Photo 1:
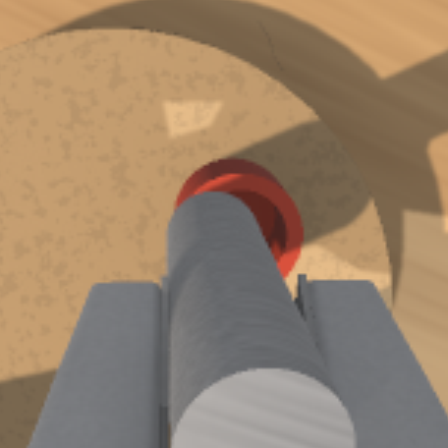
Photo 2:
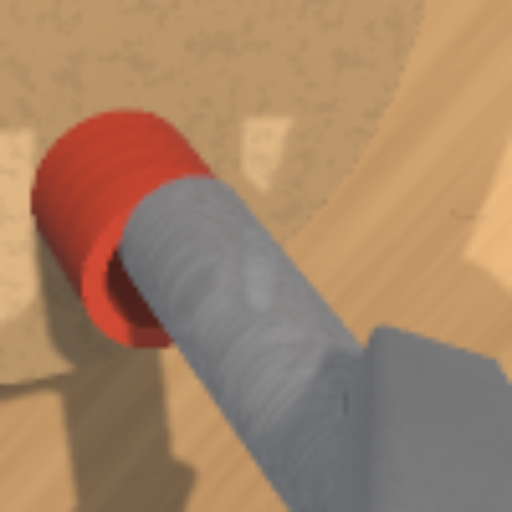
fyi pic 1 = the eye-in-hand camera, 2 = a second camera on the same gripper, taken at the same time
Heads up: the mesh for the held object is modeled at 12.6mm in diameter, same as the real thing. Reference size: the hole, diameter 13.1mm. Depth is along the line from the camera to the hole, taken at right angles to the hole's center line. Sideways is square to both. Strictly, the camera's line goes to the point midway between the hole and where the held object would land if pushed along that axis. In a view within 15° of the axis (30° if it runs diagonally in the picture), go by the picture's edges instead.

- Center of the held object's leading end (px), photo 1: [212, 236]
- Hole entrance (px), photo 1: [239, 236]
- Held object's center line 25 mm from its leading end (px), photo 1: [223, 281]
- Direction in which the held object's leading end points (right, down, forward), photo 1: [0.00, -0.01, 1.00]
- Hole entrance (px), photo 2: [171, 269]
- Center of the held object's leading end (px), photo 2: [184, 236]
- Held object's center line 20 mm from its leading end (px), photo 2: [271, 353]
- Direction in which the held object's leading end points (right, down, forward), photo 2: [-0.44, -0.43, 0.79]
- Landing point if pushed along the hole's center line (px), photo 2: [183, 235]
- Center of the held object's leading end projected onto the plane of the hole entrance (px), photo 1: [212, 236]
